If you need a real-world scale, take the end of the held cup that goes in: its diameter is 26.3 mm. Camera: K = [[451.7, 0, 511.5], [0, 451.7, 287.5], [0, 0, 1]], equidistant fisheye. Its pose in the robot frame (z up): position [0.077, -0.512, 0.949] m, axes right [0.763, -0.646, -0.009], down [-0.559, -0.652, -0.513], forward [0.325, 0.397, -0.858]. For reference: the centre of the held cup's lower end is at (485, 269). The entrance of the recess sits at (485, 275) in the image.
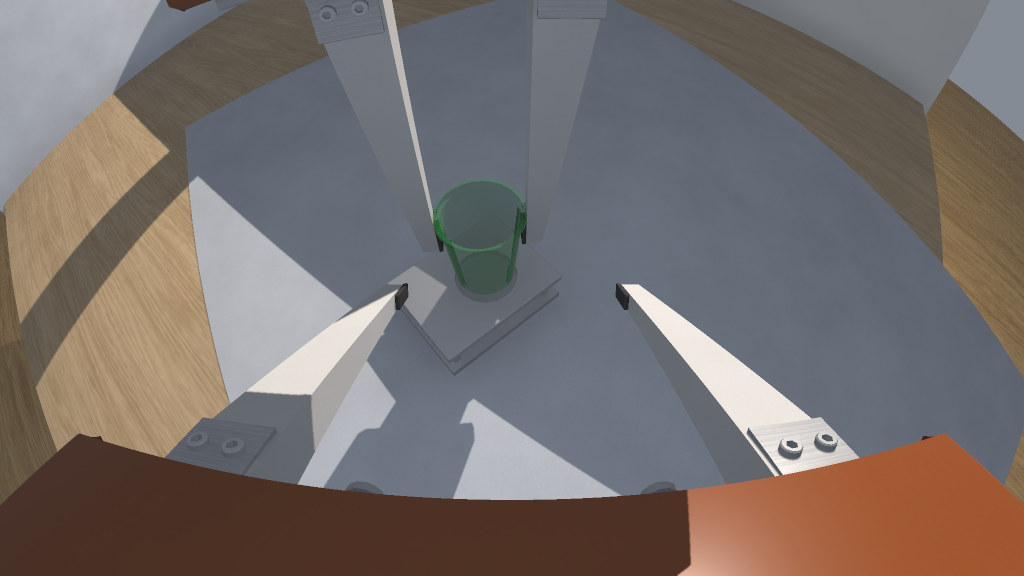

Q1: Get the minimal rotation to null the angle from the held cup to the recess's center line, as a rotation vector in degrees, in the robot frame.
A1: [0, 0, 0]
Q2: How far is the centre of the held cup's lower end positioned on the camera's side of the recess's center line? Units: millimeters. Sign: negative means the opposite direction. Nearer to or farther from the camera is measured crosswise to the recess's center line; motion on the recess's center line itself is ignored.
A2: 0.0
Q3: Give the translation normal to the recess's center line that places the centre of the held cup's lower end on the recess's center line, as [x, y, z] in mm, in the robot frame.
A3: [0.0, 0.0, 0.0]
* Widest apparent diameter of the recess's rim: 62 px
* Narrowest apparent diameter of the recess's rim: 52 px
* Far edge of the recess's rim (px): (483, 250)
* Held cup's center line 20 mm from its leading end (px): (482, 242)
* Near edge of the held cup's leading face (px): (488, 294)
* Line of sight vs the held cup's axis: 33°
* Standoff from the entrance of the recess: 5.1 mm
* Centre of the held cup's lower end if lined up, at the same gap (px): (485, 269)
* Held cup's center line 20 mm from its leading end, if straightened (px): (482, 242)
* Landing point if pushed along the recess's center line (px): (485, 275)
